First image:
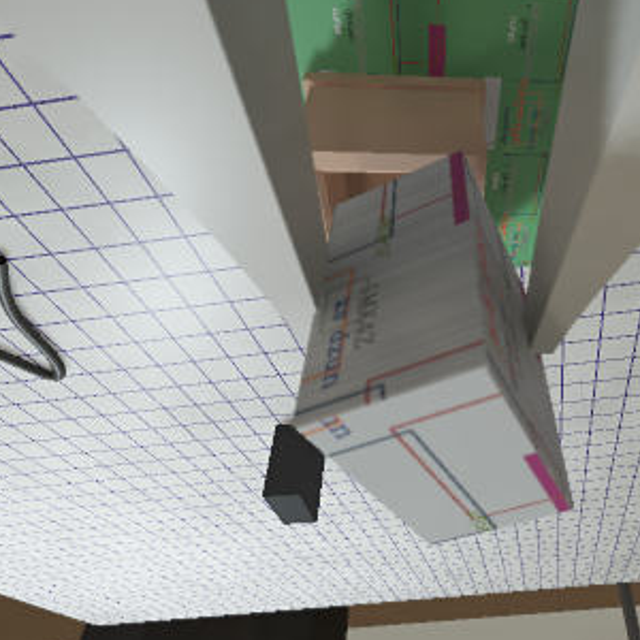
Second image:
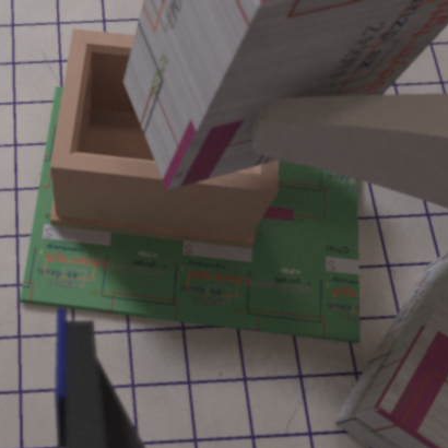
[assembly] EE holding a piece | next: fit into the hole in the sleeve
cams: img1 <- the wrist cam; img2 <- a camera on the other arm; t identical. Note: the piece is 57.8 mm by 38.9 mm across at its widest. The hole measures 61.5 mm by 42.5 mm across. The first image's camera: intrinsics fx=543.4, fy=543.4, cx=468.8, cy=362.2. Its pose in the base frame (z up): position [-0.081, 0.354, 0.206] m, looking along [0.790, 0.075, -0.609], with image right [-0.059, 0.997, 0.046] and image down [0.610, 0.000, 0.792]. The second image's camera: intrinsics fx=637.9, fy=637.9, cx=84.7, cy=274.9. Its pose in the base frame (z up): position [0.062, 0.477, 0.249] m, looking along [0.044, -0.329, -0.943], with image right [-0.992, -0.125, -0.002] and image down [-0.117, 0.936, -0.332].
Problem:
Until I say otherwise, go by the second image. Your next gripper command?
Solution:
Tilt the piece's tail end 6° left, pivoting on its leading end. Roll it 26° clockwise, as seen from its tail end. Move the piece 19.5 mm left and 12.1 mm to the far side. Then guide it straight in.
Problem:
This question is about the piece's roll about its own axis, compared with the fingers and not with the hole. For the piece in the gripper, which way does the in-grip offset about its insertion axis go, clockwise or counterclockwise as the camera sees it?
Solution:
counterclockwise
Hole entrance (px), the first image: (396, 252)
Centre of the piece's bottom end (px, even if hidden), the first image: (441, 256)
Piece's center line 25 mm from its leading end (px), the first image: (443, 309)
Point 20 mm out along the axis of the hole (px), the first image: (394, 292)
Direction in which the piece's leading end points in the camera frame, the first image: [-0.06, -0.73, 0.68]
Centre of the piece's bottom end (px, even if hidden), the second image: (229, 113)
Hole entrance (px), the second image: (170, 106)
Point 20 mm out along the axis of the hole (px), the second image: (177, 70)
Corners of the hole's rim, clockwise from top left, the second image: (91, 48), (259, 65), (255, 168), (76, 149)
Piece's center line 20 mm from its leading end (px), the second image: (251, 75)
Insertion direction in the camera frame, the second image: [0.00, 0.33, 0.94]
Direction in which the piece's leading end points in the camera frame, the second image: [-0.09, 0.31, 0.95]
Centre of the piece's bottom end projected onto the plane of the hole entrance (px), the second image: (216, 149)
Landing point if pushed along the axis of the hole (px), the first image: (440, 213)
